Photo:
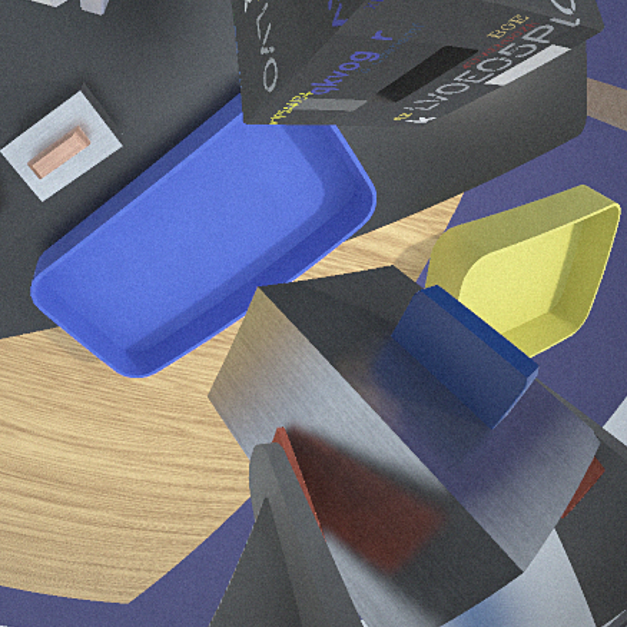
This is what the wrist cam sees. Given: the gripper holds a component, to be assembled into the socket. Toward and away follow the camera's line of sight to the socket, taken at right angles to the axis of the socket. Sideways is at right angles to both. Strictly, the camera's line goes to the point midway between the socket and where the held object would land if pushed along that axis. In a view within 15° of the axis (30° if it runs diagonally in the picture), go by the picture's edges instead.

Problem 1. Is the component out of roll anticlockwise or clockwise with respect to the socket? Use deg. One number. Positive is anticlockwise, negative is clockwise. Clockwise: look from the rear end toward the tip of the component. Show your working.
Across its tip, its midline runs from (428, 287) to (533, 371)
Matched to the socket, that would run from (445, 286) to (519, 377)
So it's rolled about 23° clockwise
Final answer: -23
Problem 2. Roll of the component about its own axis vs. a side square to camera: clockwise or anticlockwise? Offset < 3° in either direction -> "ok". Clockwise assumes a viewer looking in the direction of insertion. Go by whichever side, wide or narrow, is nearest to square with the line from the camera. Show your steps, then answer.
Across its tip, its midline runs from (428, 287) to (533, 371)
Square to the camera, that would run from (422, 290) to (537, 365)
So it's rolled about 13° anticlockwise
Final answer: Anticlockwise
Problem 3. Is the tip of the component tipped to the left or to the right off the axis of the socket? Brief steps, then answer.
Tip at (480, 327)
30 mm back along its center line: (363, 480)
If it were straight, that would be at (451, 543)
The difference has a component of 102.6 px to the left
At about 6.79 px/mm, that's 102.6 / 6.79 = 15.1 mm
Its rear end leans asin(15.1 / 30) = 30° that way, so its tip points to the right
Final answer: Right
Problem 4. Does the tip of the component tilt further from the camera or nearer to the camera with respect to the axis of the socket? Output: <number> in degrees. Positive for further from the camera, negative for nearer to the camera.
-18
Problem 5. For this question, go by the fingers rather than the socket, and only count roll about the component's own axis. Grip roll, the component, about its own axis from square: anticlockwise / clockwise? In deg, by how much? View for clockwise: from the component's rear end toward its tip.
Clockwise, 20°
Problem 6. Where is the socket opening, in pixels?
(417, 78)
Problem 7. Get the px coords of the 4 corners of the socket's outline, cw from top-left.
(364, 101), (445, 45), (480, 50), (396, 102)
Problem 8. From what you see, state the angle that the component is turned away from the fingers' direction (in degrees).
93°
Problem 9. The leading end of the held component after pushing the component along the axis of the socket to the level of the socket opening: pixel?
(454, 69)
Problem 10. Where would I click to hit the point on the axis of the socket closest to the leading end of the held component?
(440, 330)
